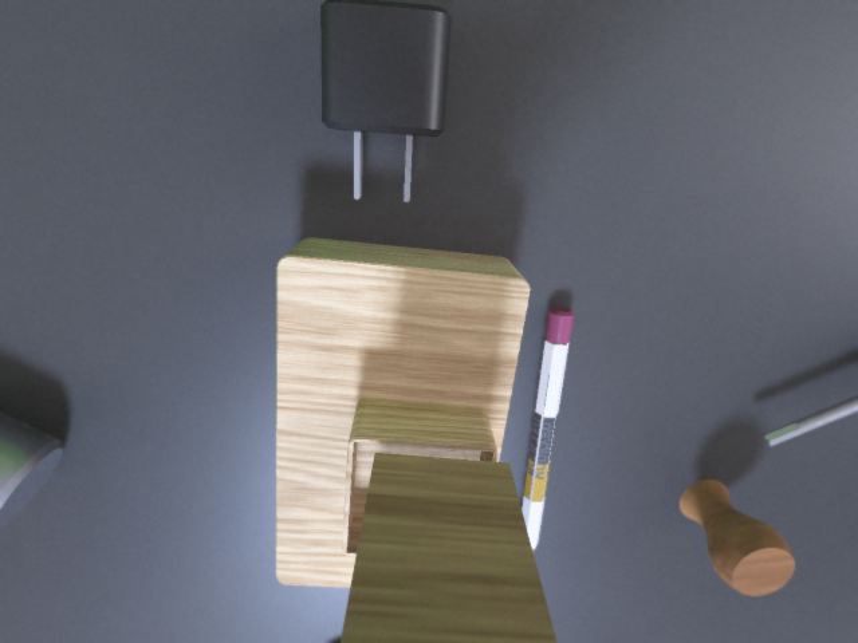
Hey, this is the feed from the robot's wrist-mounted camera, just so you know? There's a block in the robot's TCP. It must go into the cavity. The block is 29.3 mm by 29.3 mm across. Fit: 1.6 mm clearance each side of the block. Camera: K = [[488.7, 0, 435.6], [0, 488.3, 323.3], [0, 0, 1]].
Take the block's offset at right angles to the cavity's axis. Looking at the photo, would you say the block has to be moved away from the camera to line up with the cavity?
Yes
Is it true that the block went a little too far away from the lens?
No
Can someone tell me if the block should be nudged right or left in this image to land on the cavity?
It should be nudged left.
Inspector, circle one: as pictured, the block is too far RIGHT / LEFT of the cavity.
Right
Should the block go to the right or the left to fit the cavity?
It should go to the left.
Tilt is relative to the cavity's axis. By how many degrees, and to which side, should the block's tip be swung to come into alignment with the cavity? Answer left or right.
1.6 degrees, left
